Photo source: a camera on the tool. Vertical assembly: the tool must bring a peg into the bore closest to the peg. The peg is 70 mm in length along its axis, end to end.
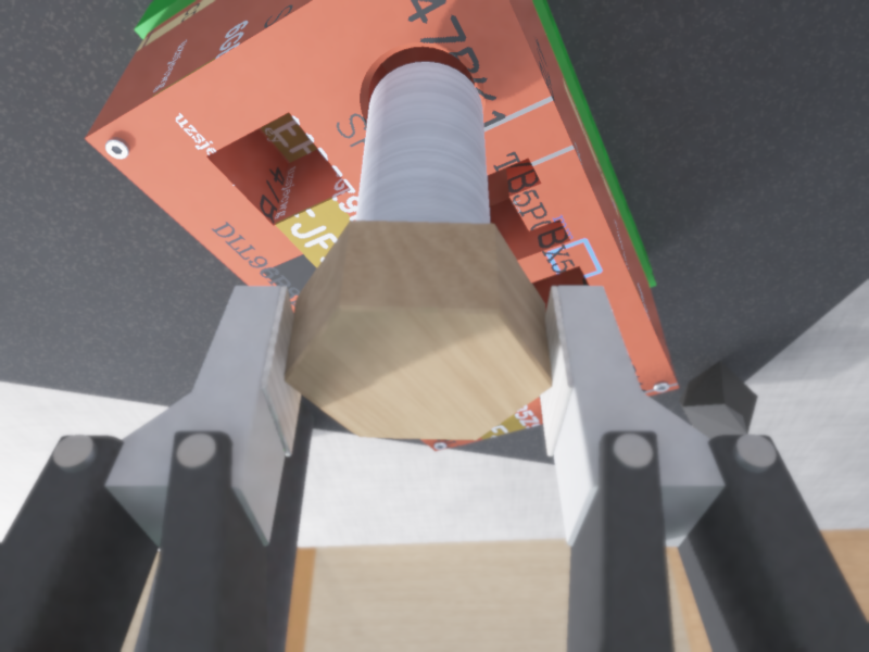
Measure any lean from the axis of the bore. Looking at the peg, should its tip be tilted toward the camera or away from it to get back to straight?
away
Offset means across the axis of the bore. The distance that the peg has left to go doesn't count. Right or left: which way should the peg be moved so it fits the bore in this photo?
left
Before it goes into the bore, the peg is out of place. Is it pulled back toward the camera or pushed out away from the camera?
Pulled back
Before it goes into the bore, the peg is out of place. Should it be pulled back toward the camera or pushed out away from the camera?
Pushed out
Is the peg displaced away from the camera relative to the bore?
No
